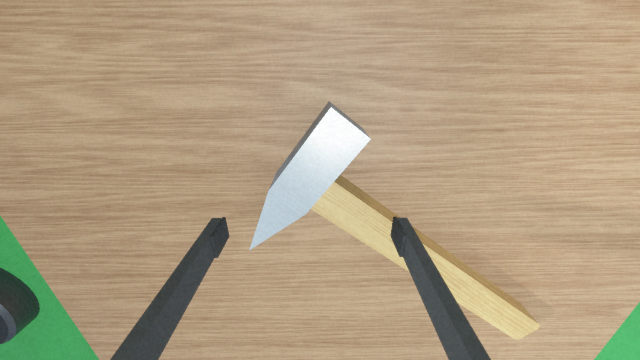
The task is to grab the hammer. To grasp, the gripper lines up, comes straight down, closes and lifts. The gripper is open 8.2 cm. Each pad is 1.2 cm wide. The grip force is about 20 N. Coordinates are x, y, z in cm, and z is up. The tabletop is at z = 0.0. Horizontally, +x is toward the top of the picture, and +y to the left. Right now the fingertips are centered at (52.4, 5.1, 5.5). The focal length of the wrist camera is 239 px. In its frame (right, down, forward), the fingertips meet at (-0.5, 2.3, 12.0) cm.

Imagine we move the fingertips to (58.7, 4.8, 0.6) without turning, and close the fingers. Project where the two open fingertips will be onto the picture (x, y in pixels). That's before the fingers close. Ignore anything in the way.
(245, 85) and (386, 85)

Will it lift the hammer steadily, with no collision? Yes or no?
No

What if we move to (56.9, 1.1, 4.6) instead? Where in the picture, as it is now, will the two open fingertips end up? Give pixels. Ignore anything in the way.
(307, 133) and (486, 132)

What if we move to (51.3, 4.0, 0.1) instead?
(271, 194) and (383, 193)

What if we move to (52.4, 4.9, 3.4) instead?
(243, 204) and (383, 204)
